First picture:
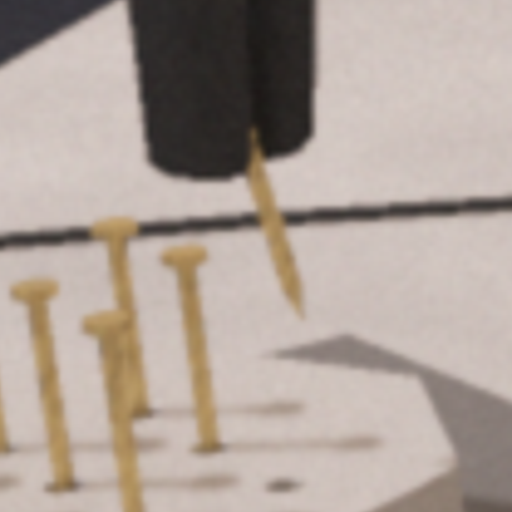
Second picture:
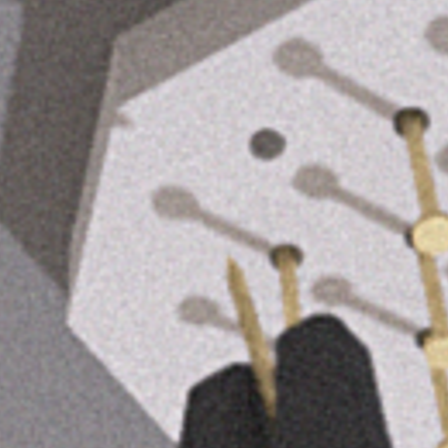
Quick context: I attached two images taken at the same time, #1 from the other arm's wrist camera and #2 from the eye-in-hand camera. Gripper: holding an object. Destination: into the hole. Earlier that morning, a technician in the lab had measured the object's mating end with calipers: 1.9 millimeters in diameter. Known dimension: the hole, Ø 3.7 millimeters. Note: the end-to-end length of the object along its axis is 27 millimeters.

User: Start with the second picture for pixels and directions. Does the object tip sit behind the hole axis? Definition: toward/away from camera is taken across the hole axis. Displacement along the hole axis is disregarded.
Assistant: yes
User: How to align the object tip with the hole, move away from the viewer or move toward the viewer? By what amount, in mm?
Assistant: toward, 2.7 mm
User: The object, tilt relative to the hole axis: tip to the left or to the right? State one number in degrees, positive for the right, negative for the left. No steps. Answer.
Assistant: -9
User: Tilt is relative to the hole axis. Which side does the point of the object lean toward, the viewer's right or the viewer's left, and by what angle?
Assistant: The viewer's left, 9°
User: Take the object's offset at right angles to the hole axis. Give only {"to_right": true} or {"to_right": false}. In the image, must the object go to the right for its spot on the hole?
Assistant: {"to_right": true}
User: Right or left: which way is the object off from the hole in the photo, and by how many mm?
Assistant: Left, 4.6 mm
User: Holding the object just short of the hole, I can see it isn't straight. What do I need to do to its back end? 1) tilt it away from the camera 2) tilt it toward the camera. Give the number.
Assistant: 2
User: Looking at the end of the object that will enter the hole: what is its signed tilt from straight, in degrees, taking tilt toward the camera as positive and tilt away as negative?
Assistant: 6°
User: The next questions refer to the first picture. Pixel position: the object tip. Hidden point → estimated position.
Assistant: [302, 319]
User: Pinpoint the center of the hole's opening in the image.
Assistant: [284, 484]
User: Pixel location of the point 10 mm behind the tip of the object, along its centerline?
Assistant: [266, 208]
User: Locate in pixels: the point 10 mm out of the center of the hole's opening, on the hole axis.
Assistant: [270, 373]
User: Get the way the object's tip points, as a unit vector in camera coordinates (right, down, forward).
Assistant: [0.25, 0.89, 0.37]
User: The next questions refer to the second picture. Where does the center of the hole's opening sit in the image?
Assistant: [266, 144]
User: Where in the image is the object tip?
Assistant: [228, 254]
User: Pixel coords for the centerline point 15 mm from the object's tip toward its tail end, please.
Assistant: [264, 371]
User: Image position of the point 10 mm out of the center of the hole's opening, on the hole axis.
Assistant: [273, 205]
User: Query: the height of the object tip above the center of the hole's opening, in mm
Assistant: 13.2 mm
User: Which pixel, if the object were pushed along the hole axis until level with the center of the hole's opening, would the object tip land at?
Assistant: [222, 172]
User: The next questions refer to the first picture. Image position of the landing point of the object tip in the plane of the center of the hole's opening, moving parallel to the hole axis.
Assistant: [320, 465]
